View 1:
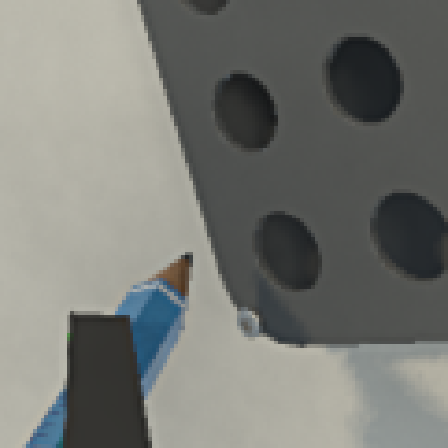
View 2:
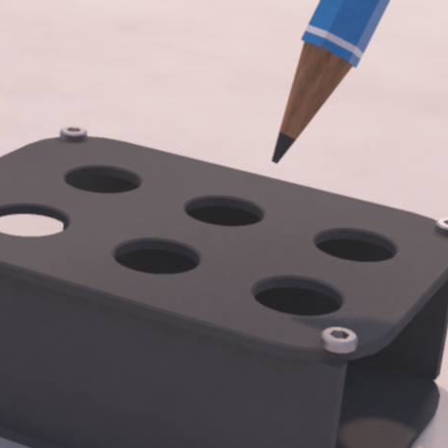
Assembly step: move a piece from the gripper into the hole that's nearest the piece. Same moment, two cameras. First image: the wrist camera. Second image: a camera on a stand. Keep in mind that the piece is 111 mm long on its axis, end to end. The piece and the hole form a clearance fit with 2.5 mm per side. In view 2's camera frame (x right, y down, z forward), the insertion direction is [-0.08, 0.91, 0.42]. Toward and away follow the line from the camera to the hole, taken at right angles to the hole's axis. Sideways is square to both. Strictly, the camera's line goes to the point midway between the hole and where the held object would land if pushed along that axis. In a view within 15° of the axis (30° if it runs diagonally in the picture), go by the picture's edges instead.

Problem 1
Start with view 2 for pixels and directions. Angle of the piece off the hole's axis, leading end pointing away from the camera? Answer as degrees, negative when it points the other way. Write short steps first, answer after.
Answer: If it were straight, the piece would be seen about 71° from end-on
It's seen about 90° from end-on
Its tail end leans 90 - 71 = 19° away from the camera, so its leading end points toward the camera
Answer: -19

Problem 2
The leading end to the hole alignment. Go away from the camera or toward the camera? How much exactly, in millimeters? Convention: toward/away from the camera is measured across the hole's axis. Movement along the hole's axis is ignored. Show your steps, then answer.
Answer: View 2: leading end at [274, 162], hole at [298, 294]
View 1: leading end at [189, 254], hole at [285, 252]
Let g be the gap along the axis, d the offset away from view 2's camera, and s the offset to the right in view 2
s ≈ -6.4 mm
In view 2 it looks 20.8 mm out along the axis: 0.91 g + 0.41 d + 0.01 s = 20.8
In view 1 it looks 14.9 mm out along the axis: 0.68 g - 0.73 d - 0.1 s = 14.9
Solving: g = 22.3 mm, d = 1.3 mm
Answer: toward, 1.3 mm

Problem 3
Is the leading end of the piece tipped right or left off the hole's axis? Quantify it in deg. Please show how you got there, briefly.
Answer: Leading end at [274, 162]
20 mm back along its center line: [330, 50]
If it were straight, that would be at [287, 41]
The difference has a component of 43.7 px right
At about 6.33 px/mm, that's 43.7 / 6.33 = 6.9 mm
Its tail end leans asin(6.9 / 20) = 20° that way, so its leading end points left
Answer: left, 20 degrees
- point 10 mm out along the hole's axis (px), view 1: [251, 268]
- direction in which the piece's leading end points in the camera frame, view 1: [0.36, -0.27, 0.89]
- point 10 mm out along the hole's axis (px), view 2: [304, 239]
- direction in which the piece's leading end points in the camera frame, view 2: [-0.44, 0.89, 0.11]
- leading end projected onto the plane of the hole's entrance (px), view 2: [260, 287]
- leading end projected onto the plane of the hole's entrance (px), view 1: [270, 220]
